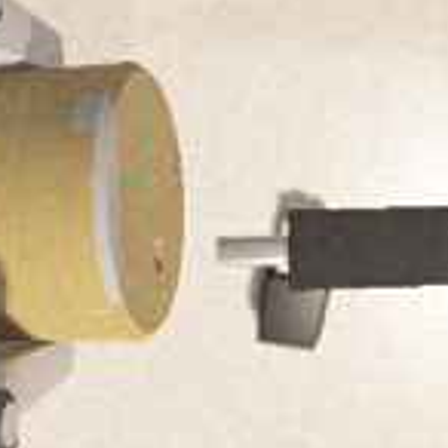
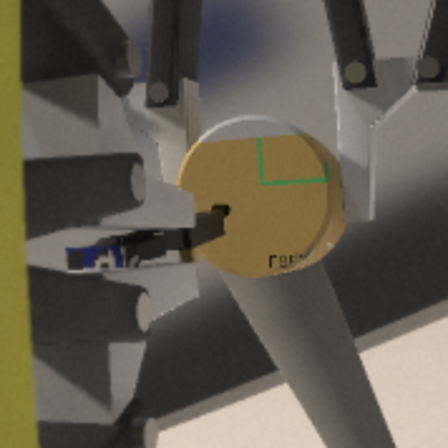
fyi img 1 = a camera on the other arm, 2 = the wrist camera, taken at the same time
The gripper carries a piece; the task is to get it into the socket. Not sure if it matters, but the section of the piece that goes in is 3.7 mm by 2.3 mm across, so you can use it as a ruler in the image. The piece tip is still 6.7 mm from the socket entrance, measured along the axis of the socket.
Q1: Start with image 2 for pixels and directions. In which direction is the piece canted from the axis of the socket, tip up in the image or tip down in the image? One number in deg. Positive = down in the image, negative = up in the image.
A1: -6.4
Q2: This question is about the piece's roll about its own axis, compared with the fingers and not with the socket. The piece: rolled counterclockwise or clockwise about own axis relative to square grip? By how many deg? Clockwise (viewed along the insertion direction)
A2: Can't tell exactly from this view: probably between 6.0 degrees clockwise and 26.0 degrees counterclockwise. A closer look or another angle would help.
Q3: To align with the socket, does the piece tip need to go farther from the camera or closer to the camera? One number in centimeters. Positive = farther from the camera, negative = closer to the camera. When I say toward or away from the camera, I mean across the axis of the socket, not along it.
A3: 0.05
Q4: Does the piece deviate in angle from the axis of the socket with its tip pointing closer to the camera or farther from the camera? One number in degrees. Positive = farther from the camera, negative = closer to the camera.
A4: 1.2
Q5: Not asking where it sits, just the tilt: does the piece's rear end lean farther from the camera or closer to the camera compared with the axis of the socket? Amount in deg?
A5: Closer, 1.2 degrees
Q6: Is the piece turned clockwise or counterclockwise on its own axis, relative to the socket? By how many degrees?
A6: Hard to tell from this view: probably between 25.0 degrees clockwise and 7.0 degrees counterclockwise. A closer look or another angle would help.
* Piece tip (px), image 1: (216, 251)
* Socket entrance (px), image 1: (158, 255)
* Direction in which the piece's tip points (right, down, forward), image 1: [-0.97, 0.03, 0.23]
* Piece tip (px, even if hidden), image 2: (212, 219)
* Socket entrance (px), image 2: (220, 210)
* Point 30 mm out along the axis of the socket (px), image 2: (169, 205)
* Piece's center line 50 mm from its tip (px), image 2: (107, 255)
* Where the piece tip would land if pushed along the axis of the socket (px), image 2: (222, 220)
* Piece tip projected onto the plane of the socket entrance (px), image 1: (163, 252)
